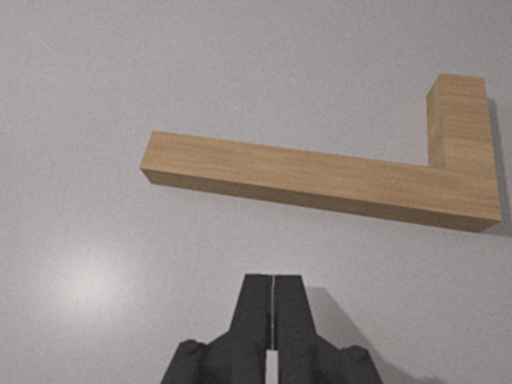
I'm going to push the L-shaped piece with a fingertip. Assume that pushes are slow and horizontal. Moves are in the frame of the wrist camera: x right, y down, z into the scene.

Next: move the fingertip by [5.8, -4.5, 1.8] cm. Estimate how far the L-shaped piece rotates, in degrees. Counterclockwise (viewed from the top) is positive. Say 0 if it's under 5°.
11

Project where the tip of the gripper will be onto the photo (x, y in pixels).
[400, 178]
